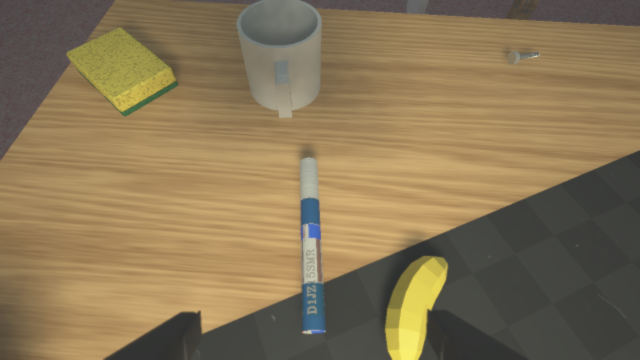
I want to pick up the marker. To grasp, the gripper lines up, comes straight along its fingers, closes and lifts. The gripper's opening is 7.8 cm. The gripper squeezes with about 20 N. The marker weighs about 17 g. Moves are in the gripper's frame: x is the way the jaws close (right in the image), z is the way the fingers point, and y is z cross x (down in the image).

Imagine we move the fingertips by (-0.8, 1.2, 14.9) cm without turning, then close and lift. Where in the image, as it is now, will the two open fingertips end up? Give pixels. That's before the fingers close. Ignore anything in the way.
(255, 231) and (353, 231)

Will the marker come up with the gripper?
Yes.

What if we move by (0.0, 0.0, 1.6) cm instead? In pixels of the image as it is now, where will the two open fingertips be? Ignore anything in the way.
(215, 301) and (412, 299)

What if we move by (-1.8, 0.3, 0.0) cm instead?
(148, 332) and (373, 330)

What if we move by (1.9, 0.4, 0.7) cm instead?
(260, 322) and (469, 321)
